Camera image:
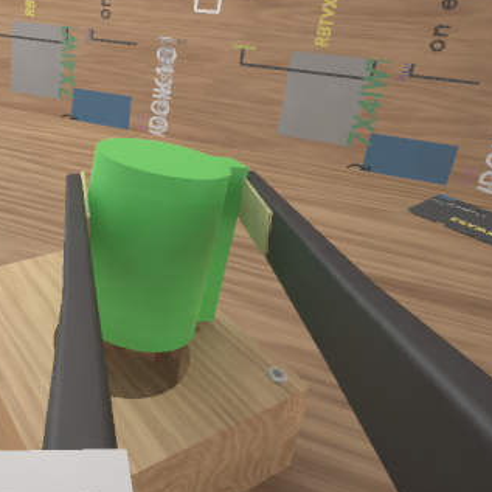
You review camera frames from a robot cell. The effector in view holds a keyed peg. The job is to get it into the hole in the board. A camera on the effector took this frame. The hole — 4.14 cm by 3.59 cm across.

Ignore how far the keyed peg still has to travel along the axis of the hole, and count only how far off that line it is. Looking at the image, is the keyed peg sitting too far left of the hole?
No

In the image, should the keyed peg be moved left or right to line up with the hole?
Left

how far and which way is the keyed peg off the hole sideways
2.0 mm right

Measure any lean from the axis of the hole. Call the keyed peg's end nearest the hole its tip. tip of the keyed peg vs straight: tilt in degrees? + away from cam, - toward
-7.6°

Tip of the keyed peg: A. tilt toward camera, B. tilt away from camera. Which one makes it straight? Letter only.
B

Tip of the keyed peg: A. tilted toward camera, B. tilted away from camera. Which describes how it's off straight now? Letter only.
A

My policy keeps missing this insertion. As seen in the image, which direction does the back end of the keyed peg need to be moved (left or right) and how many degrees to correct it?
Left, 4.1 degrees

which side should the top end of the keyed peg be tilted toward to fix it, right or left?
left

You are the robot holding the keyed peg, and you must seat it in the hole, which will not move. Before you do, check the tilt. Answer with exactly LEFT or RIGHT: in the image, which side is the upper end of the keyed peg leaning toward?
RIGHT

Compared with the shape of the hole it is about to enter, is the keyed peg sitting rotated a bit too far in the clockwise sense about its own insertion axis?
Yes

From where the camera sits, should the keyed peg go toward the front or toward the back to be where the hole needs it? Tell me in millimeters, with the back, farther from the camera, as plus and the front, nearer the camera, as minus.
-9.0 mm

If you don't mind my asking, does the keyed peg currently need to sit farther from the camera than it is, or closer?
closer

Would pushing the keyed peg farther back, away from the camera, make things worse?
Yes
